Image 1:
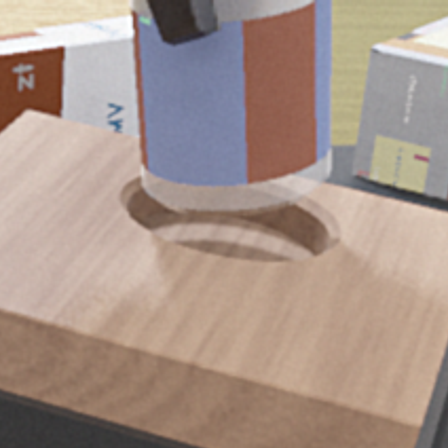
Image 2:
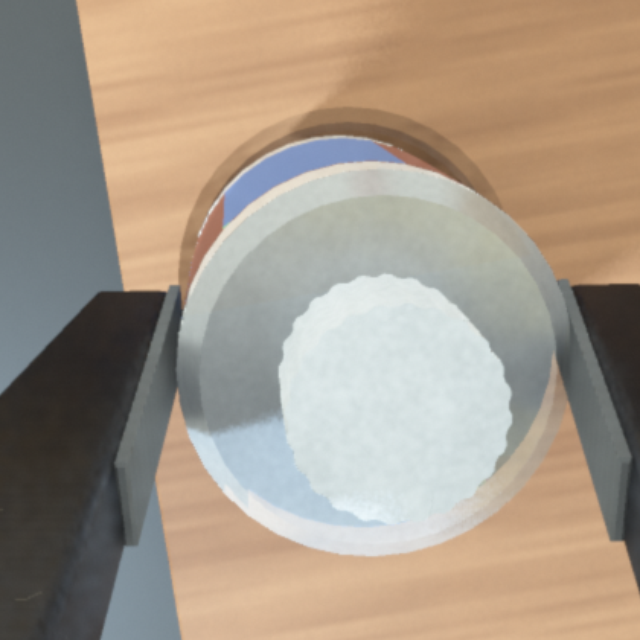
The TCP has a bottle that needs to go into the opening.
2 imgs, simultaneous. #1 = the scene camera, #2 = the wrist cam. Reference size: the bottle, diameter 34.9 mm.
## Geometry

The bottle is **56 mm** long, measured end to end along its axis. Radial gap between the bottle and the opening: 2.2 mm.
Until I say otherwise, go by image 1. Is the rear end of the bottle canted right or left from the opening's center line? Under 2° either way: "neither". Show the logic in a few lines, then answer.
Leading end at x=235, y=184
30 mm back along its center line: x=230, y=21
If it were straight, that would be at x=272, y=22
The difference has a component of 41.2 px left
At about 5.66 px/mm, that's 41.2 / 5.66 = 7.3 mm
Its rear end leans asin(7.3 / 30) = 14° that way, so its leading end points right
Answer: left
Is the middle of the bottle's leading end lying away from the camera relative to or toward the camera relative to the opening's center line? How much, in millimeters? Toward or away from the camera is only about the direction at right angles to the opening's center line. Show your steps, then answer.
Leading end at x=235, y=184, opening at x=230, y=212
Gap along the axis ≈ 5.2 mm
Pushed straight in, it lands at x=230, y=210
Its miss has a component of 2.7 px away from the camera
Scale that way ≈ 1.97 px/mm
Offset = 2.7 / 1.97 = 1.4 mm
Answer: 1.4 mm away
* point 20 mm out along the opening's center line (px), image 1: x=253, y=109
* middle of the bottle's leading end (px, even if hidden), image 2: x=336, y=278
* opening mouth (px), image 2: x=347, y=275
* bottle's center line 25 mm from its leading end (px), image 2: x=357, y=324
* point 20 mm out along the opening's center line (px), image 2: x=344, y=268
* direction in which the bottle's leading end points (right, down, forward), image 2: [-0.09, -0.18, 0.98]
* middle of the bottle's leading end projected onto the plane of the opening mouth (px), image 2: x=337, y=280
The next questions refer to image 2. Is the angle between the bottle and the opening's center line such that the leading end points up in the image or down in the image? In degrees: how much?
13° up
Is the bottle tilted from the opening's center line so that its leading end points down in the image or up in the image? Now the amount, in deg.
13° up
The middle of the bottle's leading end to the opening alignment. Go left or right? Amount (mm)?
1.3 mm right
